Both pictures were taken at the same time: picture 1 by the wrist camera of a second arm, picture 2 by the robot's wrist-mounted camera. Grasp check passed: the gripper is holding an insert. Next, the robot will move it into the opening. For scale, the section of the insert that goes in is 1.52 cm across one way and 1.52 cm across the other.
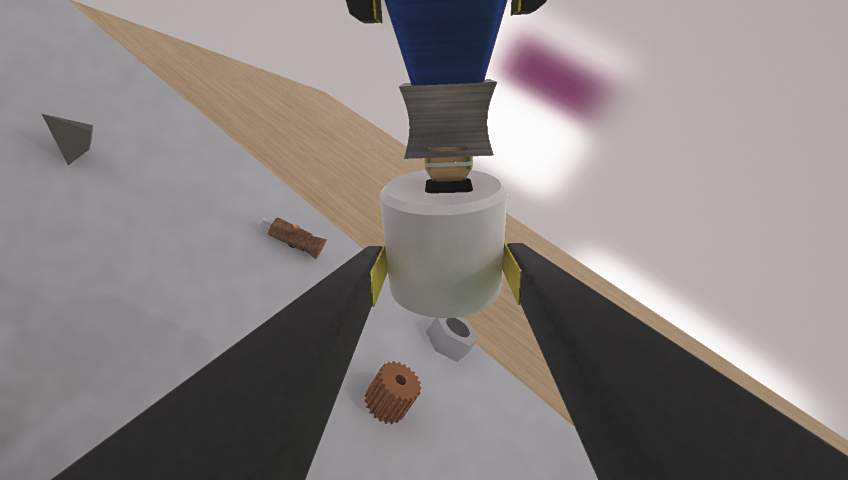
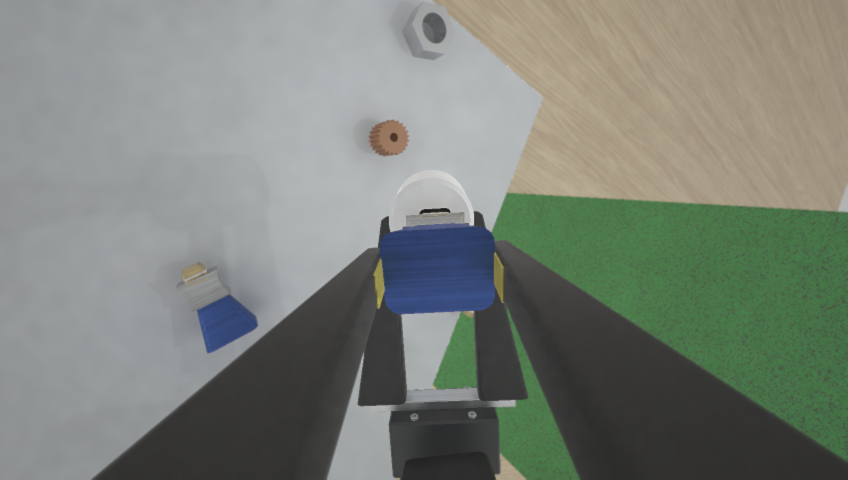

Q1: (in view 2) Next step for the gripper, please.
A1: It's lined up and straight, so slide it straight in.
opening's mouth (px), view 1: (448, 185)
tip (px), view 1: (448, 176)
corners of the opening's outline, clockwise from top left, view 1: (426, 178), (470, 177), (473, 192), (424, 193)
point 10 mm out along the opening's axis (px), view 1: (448, 155)
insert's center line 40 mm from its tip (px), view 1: (446, 39)
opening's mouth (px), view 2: (435, 223)
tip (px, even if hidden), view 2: (435, 225)
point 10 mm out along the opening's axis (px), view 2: (435, 229)
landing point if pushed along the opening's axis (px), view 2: (435, 223)
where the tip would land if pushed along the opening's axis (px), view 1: (448, 185)
